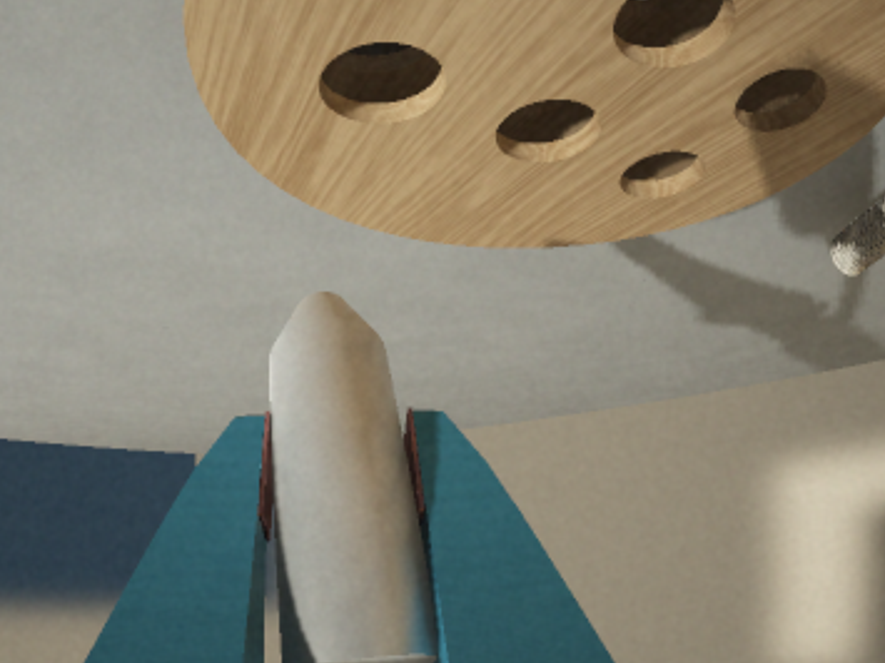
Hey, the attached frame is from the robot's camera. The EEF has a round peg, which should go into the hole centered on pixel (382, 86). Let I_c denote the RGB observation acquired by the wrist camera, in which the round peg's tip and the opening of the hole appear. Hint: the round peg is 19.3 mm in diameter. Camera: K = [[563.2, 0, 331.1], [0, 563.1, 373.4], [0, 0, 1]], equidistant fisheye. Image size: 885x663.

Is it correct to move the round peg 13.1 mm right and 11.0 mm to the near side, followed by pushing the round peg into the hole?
Not yet. Swing the round peg's back end 5° left and 27° to the far side, pivoting on its leading end. Then make that move, and push it straight in.
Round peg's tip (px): (322, 310)
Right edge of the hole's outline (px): (445, 85)
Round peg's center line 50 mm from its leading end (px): (353, 588)
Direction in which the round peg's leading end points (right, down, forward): [-0.09, -0.77, 0.63]
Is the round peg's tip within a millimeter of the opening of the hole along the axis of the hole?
No
